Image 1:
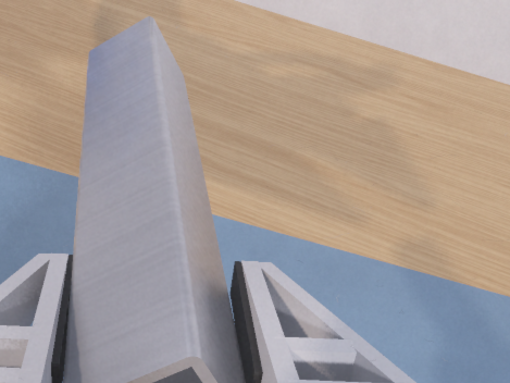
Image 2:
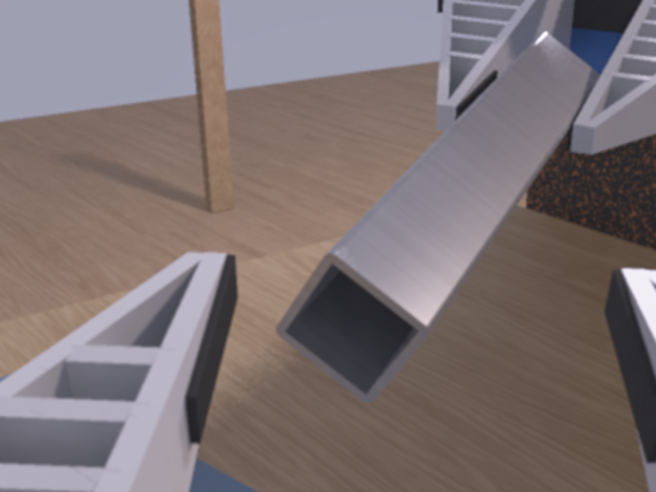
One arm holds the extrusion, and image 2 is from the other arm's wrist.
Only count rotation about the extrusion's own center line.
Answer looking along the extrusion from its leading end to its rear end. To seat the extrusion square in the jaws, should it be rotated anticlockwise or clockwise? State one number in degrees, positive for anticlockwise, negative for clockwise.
+31.4
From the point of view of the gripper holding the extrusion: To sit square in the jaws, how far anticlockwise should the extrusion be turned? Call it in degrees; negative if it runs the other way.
-31.4
